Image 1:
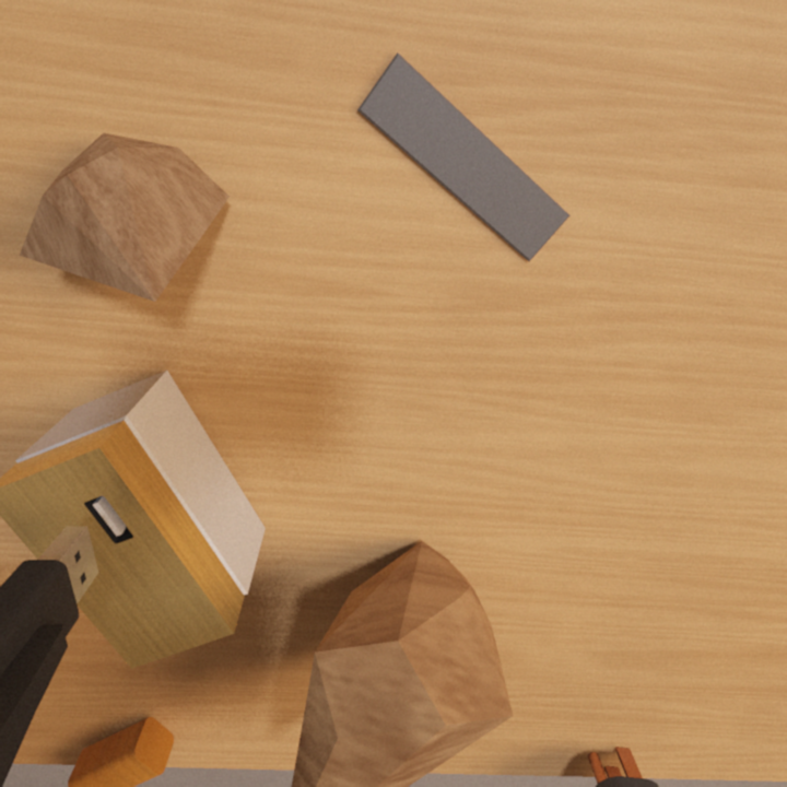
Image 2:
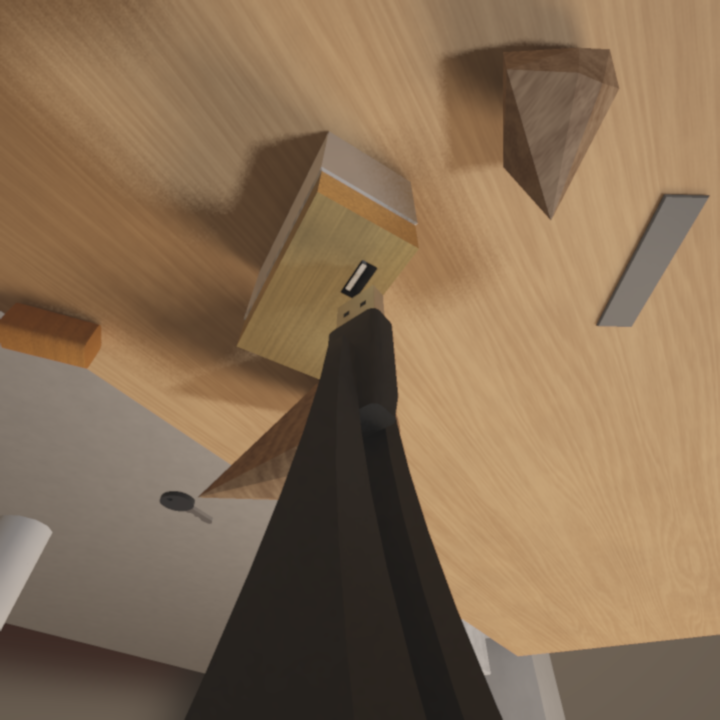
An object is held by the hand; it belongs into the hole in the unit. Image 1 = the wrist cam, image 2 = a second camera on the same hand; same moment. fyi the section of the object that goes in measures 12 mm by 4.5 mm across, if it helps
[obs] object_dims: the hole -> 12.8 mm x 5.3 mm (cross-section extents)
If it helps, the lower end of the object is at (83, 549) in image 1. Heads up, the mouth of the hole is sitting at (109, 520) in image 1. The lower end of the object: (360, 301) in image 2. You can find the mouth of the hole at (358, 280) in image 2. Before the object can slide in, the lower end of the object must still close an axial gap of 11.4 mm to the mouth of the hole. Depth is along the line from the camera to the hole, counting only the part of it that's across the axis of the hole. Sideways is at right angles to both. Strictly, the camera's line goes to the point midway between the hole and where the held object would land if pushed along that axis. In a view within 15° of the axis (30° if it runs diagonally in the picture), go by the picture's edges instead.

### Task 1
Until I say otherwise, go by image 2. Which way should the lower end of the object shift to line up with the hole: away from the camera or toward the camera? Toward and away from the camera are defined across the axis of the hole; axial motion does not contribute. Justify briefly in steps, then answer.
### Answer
Image 2: tip at (360, 301), hole at (358, 280)
Image 1: tip at (83, 549), hole at (109, 520)
Let g be the gap along the axis, d the offset away from image 2's camera, and s the offset to the right in image 2
s ≈ 0.6 mm
In image 2 it looks 5.5 mm out along the axis: 0.56 g + 0.83 d = 5.5
In image 1 it looks -1.0 mm across the axis (right is positive): 1.0 d + 0.03 s = -1.0
Solving: g = 11.3 mm, d = -1.0 mm
Answer: away
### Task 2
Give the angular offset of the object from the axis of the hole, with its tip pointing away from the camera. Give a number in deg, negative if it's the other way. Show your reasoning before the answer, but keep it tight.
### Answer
If it were straight, the object would be seen about 37° from end-on
It's seen about 35° from end-on
Its tail end leans 37 - 35 = 2° toward the camera, so its tip points away from the camera
Answer: 2
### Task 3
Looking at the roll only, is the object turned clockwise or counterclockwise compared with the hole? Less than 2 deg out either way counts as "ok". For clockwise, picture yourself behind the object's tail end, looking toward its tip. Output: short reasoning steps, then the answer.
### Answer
Across its tip, its midline runs from (342, 313) to (378, 290)
Matched to the hole, that would run from (348, 317) to (372, 284)
So it's rolled about 22° clockwise
Answer: clockwise
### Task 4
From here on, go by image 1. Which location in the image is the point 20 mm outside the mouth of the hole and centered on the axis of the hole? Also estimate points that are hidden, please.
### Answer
(65, 583)
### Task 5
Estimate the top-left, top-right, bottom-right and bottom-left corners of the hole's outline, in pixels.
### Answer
(82, 502), (103, 495), (134, 537), (115, 544)
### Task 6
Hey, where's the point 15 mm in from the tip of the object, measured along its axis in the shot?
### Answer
(42, 601)
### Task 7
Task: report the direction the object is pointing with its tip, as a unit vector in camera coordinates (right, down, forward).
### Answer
[-0.02, -0.38, 0.93]
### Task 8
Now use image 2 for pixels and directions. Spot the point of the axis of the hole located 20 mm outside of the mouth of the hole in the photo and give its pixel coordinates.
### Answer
(356, 325)
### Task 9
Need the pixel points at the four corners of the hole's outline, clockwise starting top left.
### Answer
(361, 259), (378, 267), (355, 300), (339, 292)
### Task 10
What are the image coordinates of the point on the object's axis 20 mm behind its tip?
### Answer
(360, 352)
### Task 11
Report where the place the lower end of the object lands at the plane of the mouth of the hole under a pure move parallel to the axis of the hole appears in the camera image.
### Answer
(360, 277)
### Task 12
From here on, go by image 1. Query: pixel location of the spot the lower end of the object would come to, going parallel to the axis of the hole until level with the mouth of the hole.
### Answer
(106, 516)
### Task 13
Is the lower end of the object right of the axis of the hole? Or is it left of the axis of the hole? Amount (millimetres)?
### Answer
1.0 mm left
